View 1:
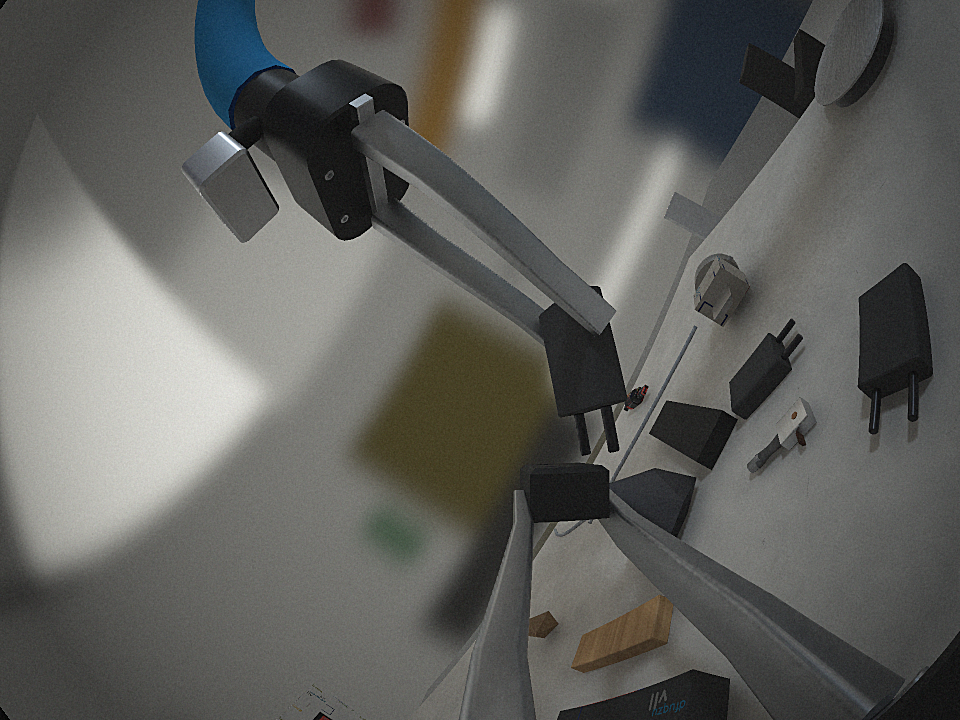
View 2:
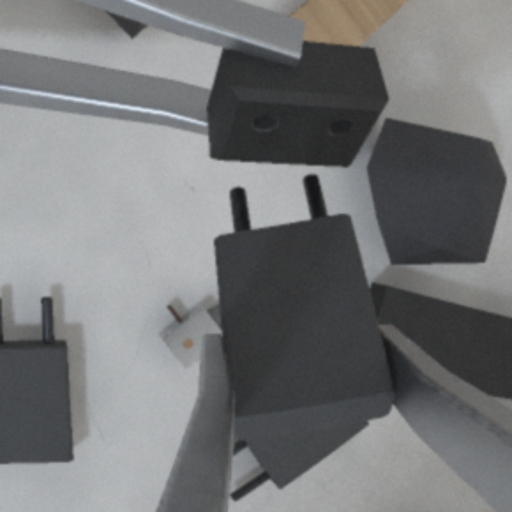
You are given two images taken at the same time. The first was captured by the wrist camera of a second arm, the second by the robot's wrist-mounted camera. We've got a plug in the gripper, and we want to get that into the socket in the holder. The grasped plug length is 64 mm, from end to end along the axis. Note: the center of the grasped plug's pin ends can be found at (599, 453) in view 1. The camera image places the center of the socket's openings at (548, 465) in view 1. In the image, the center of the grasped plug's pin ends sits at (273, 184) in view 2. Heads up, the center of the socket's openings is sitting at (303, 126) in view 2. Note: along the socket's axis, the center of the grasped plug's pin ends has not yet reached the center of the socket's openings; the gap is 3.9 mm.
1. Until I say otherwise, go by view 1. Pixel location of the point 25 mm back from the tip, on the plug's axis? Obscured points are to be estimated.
(587, 391)
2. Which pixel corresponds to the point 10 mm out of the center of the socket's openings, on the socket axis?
(548, 440)
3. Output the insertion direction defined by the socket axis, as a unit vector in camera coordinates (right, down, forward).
[0.00, 0.97, -0.24]
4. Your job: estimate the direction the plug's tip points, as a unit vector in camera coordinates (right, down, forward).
[0.16, 0.96, -0.24]
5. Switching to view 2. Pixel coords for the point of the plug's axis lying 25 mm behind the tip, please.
(288, 265)
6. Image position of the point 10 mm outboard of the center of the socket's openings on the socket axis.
(309, 161)
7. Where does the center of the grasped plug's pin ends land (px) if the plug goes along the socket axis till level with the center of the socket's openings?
(272, 171)
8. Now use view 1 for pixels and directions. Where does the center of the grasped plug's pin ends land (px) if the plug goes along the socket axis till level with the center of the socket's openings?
(599, 463)
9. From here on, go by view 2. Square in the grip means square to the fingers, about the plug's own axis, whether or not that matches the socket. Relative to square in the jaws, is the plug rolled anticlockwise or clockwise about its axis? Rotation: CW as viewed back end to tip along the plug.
anticlockwise
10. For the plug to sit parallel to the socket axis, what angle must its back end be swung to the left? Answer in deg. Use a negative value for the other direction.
+3
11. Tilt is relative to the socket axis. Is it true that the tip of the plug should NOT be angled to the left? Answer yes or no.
yes
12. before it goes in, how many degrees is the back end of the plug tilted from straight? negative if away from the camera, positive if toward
+9°
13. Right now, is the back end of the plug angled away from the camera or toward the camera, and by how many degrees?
Toward the camera, 9 degrees
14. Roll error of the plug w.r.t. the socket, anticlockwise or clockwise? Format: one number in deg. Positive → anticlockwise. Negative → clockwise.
+19
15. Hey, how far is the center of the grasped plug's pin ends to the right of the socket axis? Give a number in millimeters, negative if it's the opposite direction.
-9.3
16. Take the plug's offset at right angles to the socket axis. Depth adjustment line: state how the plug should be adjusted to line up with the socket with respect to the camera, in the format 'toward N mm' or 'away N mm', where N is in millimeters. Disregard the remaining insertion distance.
toward 17.8 mm
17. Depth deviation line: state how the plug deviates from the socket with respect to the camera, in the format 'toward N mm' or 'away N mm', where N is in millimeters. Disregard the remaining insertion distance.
away 17.8 mm
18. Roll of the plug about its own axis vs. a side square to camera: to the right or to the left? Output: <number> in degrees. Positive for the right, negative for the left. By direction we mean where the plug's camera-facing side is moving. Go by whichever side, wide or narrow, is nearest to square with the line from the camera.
+1
